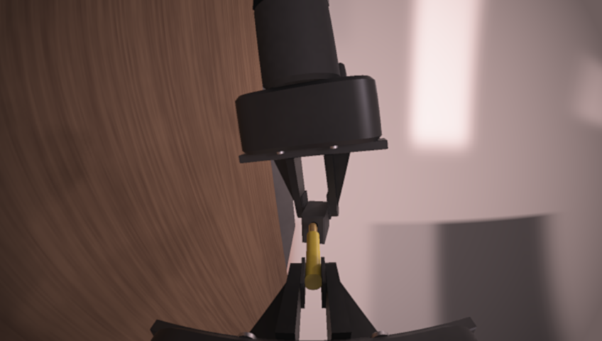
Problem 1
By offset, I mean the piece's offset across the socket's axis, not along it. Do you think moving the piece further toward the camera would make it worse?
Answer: Yes
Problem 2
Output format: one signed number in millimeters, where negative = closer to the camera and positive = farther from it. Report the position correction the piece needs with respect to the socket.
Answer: 1.8
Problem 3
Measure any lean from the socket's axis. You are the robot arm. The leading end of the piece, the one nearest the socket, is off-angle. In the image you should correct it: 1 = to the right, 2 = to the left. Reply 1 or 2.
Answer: 1
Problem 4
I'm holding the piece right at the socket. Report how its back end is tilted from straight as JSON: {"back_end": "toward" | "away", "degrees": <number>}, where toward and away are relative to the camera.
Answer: {"back_end": "toward", "degrees": 4}
